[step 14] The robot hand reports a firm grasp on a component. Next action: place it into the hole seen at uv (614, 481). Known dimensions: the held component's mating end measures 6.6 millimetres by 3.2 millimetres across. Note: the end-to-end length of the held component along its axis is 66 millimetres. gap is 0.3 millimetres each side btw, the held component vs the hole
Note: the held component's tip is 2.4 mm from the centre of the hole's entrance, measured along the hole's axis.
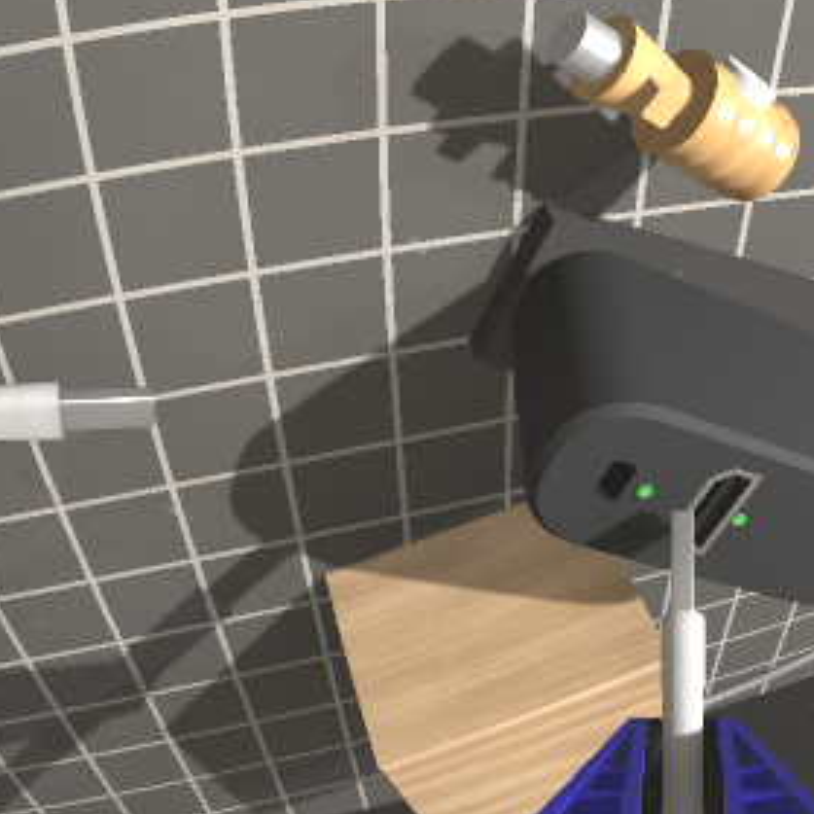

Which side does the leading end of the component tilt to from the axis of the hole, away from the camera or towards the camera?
towards
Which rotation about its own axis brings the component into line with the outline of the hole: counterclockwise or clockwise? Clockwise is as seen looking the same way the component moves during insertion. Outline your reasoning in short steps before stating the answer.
Across its leading end, its midline runs from (671, 521) to (694, 521)
Matched to the hole, that would run from (672, 518) to (692, 524)
So it's rolled about 32° counterclockwise
So: clockwise
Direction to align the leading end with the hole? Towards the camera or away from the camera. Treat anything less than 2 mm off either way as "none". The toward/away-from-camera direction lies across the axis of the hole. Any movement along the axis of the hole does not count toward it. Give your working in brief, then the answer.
Leading end at (682, 521), hole at (614, 481)
Gap along the axis ≈ 2.4 mm
Pushed straight in, it lands at (679, 509)
Its miss has a component of 42.7 px away from the camera
Scale that way ≈ 5.13 px/mm
Offset = 42.7 / 5.13 = 8.3 mm
So: towards
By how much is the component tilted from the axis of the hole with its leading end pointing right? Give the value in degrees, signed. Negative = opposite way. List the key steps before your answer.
Leading end at (682, 521)
30 mm back along its center line: (682, 725)
If it were straight, that would be at (728, 690)
The difference has a component of 52.3 px left
At about 8.01 px/mm, that's 52.3 / 8.01 = 6.5 mm
Its tail end leans asin(6.5 / 30) = 13° that way, so its leading end points right
So: 13
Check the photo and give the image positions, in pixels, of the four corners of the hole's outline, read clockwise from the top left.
(614, 458), (639, 466), (614, 503), (590, 495)
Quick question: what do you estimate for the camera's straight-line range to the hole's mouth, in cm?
14.6 cm
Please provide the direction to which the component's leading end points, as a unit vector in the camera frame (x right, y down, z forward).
[0.00, -0.80, 0.59]
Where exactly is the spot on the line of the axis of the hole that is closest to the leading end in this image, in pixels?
(617, 492)
